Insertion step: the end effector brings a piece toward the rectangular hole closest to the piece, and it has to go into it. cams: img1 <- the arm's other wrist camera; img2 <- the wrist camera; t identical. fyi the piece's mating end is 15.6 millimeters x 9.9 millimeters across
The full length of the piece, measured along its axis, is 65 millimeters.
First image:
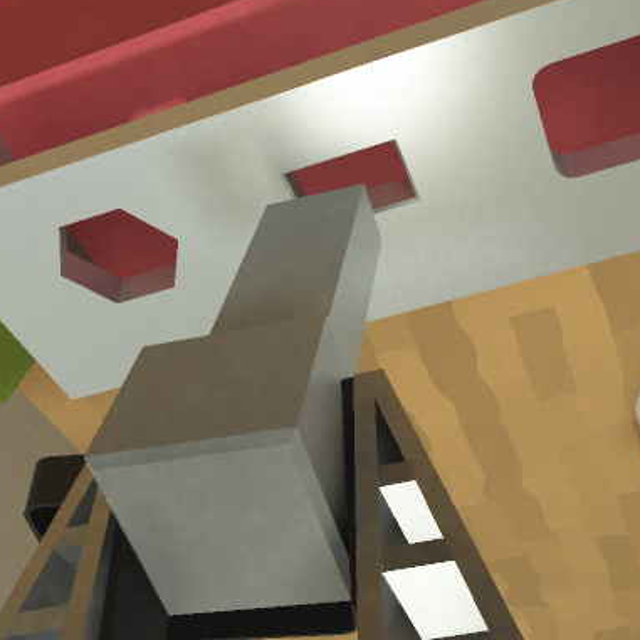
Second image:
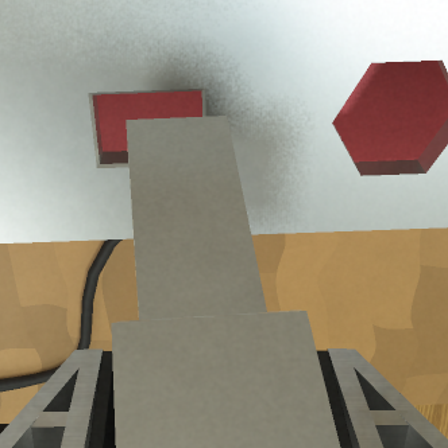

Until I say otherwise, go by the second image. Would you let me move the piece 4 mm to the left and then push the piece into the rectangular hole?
Not yet. Swing the piece's tail end 6.3° to the left and 15.5° toward the viewer, pivoting on its leading end. Turn it 2.3° anticlockwise, as seen from its tail end. Then make that move, and guide it straight in.
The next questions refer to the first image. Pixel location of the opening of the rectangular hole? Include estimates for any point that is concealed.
[351, 187]
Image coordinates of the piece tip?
[325, 220]
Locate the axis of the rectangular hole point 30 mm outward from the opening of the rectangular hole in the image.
[360, 331]
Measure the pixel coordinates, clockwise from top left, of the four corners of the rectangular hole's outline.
[284, 176], [393, 142], [416, 199], [312, 229]
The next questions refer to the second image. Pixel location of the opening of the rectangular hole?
[149, 129]
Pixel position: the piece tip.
[176, 140]
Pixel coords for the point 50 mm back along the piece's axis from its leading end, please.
[210, 403]
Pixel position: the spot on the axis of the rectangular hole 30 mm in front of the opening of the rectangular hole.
[140, 212]
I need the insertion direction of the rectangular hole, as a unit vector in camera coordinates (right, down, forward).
[-0.01, -0.56, 0.83]
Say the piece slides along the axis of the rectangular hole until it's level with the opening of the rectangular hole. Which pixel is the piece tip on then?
[176, 127]
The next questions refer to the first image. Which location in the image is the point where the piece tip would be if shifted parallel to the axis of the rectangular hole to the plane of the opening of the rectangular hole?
[324, 196]
